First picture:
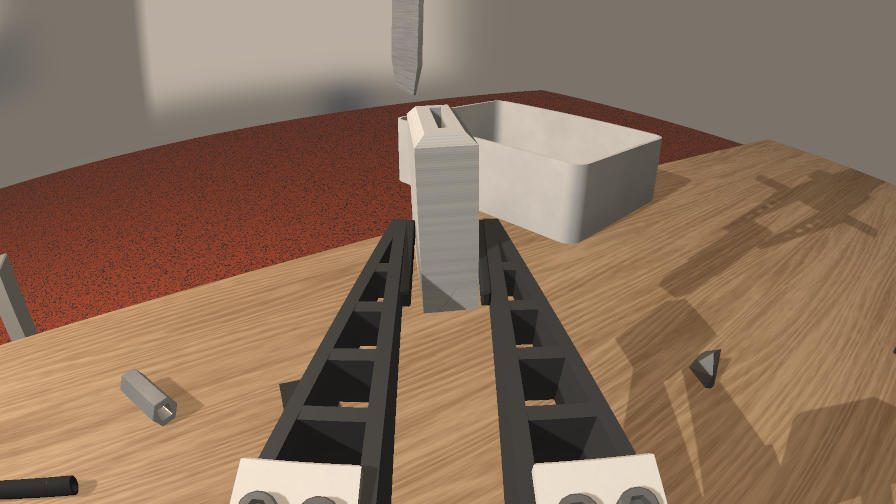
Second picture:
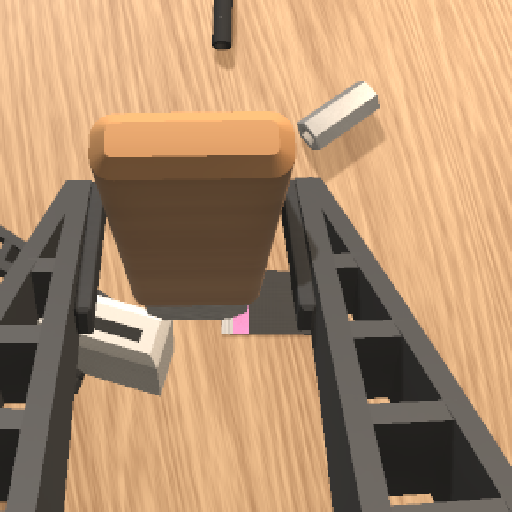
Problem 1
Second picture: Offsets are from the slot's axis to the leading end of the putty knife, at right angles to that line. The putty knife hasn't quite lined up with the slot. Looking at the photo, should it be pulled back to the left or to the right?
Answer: It should be pulled back to the left.
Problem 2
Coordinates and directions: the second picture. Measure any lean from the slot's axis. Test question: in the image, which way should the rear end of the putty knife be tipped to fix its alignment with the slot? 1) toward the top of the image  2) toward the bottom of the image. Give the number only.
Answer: 1
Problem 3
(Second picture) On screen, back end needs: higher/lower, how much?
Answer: Higher, 3°
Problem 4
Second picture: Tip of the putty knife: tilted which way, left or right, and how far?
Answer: 2° to the right
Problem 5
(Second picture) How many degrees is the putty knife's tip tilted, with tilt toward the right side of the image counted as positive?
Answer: 2°
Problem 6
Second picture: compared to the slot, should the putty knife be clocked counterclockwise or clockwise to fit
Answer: clockwise
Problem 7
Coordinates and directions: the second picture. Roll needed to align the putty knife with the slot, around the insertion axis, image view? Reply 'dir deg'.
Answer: cw 17
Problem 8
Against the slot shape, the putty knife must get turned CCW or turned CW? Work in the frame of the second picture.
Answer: CW
